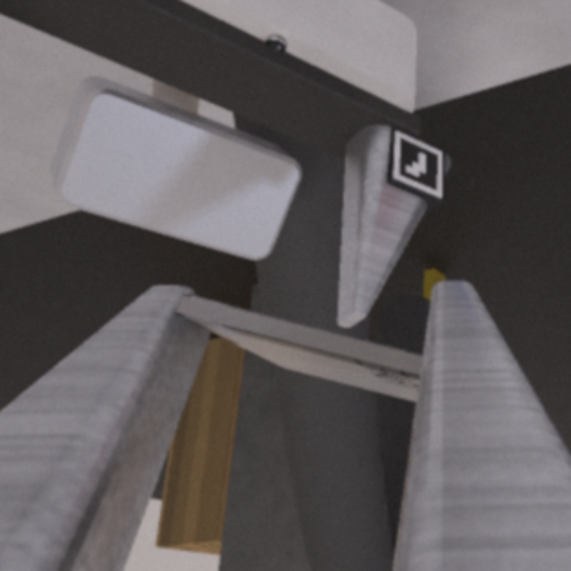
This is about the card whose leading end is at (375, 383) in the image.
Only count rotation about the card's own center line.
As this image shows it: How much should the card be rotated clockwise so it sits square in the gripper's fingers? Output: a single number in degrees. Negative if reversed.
-15.5
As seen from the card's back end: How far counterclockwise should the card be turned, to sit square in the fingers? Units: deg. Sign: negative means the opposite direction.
15.5
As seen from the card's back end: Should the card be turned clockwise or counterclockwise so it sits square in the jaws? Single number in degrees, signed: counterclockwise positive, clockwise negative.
15.5
